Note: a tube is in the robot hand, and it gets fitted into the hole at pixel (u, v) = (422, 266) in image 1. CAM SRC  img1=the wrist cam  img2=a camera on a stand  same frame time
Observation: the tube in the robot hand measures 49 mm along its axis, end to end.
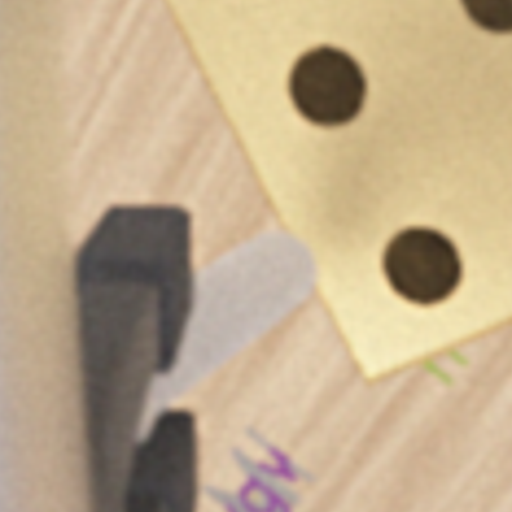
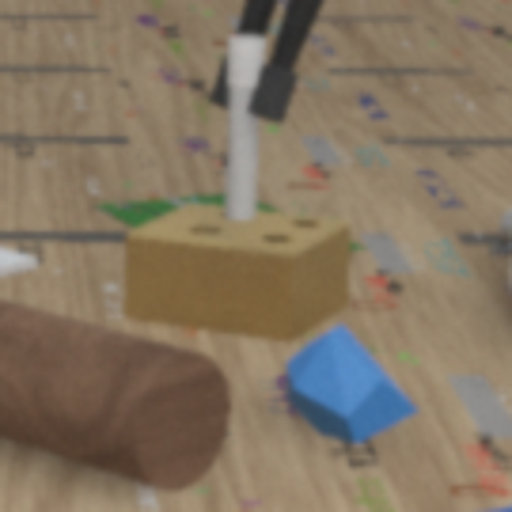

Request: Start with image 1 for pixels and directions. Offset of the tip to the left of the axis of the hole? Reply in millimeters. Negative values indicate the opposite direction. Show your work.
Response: Tip at (283, 267), hole at (422, 266)
Gap along the axis ≈ 7.2 mm
Pushed straight in, it lands at (309, 249)
Its miss has a component of 113.1 px to the left
Scale that way ≈ 9.0 px/mm
Offset = 113.1 / 9.0 = 12.6 mm
Answer: +12.6
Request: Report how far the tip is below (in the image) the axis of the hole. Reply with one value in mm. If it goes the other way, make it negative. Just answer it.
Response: -0.7
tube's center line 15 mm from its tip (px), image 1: (220, 309)
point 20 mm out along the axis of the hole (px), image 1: (356, 325)
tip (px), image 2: (239, 217)
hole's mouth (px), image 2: (277, 238)
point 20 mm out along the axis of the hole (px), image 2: (279, 167)
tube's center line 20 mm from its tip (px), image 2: (242, 145)
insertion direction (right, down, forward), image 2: [0.00, 0.98, 0.17]
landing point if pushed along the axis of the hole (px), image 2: (239, 243)
